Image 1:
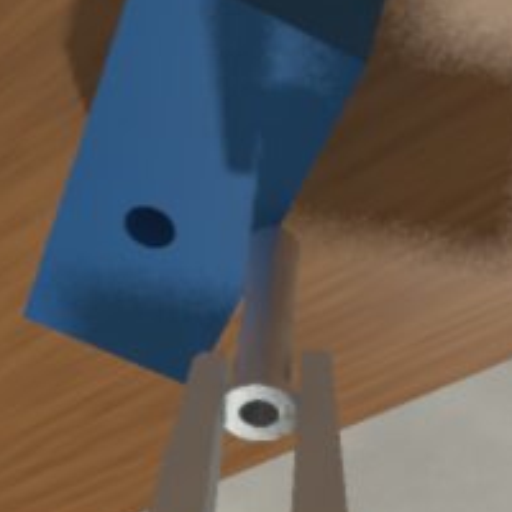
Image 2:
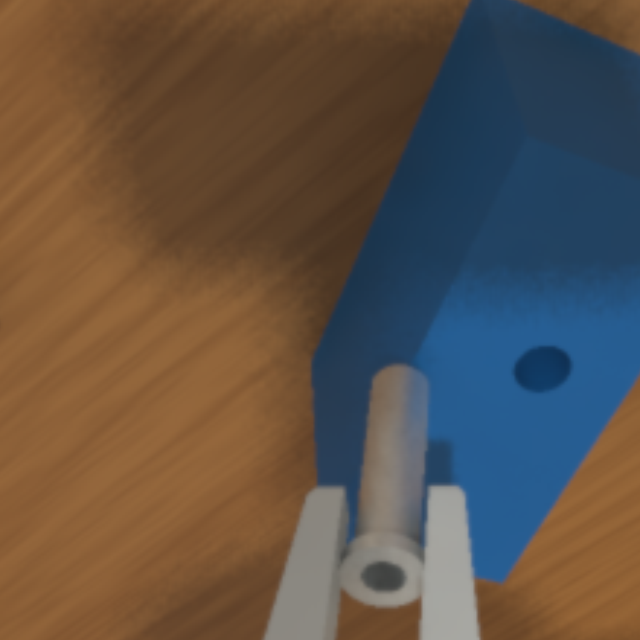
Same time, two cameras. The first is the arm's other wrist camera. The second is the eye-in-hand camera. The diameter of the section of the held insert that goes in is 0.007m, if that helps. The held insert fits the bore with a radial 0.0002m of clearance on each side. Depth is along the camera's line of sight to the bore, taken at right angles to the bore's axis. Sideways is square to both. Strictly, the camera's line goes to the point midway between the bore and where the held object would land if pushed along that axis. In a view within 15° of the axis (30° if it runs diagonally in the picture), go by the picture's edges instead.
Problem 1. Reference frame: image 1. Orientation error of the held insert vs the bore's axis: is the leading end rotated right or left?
Left
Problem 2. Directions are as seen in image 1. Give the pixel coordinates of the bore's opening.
(149, 227)
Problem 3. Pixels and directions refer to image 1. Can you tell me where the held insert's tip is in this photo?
(274, 247)
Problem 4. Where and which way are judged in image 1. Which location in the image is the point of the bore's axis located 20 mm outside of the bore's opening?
(105, 322)
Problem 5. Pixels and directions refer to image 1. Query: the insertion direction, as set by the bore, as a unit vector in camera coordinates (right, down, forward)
[0.12, -0.70, 0.70]
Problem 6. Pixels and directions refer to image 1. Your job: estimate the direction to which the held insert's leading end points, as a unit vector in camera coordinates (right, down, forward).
[-0.02, -0.71, 0.70]
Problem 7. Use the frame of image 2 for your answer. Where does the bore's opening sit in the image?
(542, 369)
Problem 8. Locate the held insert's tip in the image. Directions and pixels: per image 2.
(400, 387)
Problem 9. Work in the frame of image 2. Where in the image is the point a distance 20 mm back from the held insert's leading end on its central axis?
(390, 501)
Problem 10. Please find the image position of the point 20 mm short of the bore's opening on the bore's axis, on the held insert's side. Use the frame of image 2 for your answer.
(571, 477)
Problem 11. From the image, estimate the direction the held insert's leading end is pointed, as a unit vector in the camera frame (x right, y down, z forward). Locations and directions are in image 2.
[-0.02, -0.71, 0.70]
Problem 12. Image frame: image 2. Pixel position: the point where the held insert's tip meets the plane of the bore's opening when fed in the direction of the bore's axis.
(399, 380)
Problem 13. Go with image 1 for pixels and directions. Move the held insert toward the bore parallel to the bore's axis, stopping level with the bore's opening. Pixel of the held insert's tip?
(276, 240)
